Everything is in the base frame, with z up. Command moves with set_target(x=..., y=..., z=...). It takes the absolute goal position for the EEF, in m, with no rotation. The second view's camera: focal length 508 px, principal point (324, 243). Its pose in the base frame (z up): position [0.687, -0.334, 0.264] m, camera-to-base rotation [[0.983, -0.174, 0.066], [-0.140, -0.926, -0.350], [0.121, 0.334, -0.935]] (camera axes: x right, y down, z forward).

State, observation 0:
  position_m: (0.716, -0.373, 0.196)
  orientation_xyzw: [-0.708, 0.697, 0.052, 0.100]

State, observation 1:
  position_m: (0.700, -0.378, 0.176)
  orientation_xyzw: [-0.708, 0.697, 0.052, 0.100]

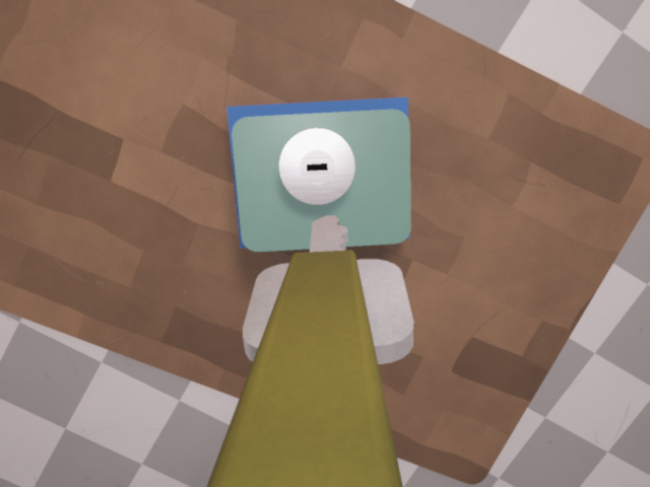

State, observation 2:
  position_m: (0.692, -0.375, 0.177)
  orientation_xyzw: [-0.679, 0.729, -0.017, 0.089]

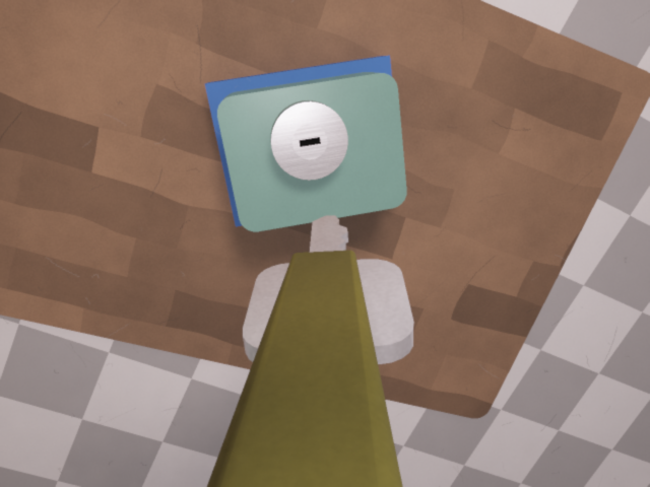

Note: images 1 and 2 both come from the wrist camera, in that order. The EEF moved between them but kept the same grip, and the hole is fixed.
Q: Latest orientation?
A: [-0.679, 0.729, -0.017, 0.089]
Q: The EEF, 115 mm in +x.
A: set_target(x=0.807, y=-0.375, z=0.177)
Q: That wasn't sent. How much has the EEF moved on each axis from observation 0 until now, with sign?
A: (-0.024, -0.002, -0.019)
